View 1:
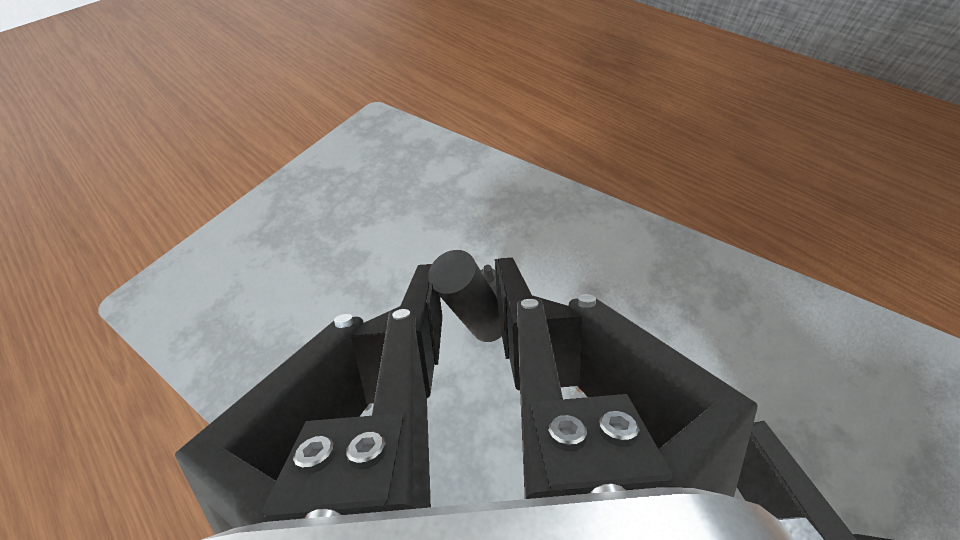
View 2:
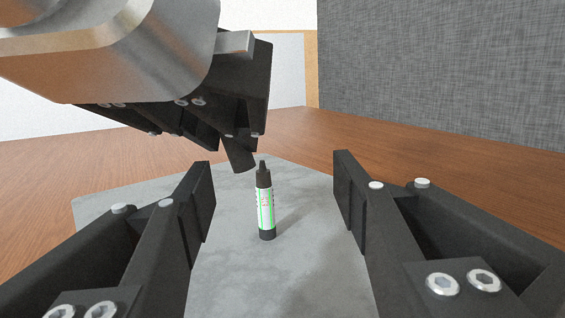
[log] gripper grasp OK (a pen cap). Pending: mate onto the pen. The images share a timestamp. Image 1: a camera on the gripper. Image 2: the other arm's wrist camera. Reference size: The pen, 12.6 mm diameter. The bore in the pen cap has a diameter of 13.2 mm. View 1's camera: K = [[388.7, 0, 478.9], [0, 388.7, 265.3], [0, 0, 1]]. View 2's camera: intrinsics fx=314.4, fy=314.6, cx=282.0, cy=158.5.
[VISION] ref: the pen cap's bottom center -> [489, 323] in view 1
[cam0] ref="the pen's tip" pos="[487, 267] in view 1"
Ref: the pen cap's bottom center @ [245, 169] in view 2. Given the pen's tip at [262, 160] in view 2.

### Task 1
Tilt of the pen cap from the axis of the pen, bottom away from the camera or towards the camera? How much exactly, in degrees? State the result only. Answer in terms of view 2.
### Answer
Towards, 5°
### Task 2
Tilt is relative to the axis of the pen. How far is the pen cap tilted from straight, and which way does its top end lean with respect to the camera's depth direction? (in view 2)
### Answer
5 degrees, top end away from the camera
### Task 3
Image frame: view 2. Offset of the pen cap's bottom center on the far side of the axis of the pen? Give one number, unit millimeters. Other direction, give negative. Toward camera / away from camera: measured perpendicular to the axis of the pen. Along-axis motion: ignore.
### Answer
-27
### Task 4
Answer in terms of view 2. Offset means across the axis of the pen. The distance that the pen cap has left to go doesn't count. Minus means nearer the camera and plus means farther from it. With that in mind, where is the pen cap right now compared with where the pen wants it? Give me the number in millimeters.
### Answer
-27 mm
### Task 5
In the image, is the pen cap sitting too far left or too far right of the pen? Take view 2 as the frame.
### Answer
Left
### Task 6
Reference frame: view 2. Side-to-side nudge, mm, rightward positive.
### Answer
13 mm
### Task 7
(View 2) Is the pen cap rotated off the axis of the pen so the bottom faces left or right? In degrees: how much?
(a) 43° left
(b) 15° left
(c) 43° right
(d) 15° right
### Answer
d
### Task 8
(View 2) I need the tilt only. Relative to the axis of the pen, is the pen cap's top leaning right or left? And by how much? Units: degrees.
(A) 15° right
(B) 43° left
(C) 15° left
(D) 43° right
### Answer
C
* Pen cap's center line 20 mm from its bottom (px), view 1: [474, 302]
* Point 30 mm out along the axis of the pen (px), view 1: [486, 225]
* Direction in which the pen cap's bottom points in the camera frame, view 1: [0.30, 0.50, 0.81]
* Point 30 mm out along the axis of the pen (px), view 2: [259, 122]
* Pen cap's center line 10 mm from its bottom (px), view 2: [240, 155]
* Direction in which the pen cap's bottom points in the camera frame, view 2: [0.32, 0.92, 0.22]
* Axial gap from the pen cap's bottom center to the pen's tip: 3 mm
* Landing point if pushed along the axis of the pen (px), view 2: [245, 173]
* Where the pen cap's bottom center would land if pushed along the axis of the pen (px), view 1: [489, 326]
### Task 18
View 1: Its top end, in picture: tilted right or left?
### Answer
left
